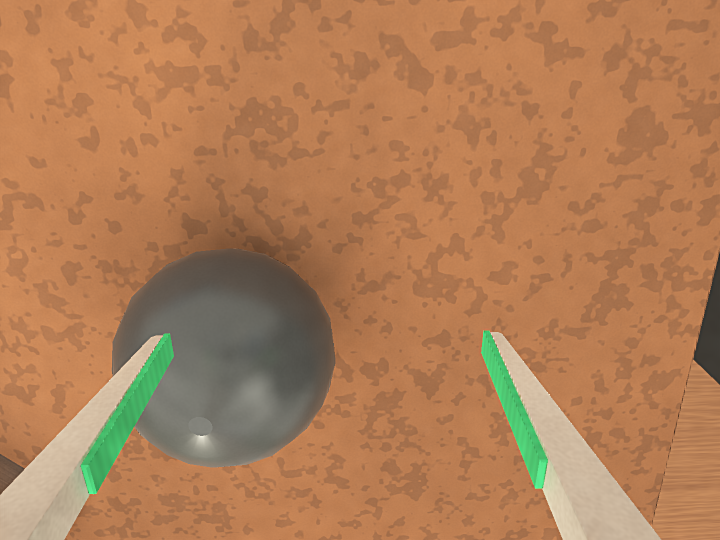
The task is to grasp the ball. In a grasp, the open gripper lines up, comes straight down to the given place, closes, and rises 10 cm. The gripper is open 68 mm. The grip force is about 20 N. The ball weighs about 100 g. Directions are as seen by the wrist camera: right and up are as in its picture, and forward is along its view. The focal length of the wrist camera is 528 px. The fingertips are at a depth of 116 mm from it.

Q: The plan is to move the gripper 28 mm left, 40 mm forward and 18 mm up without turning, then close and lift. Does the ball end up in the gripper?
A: No.
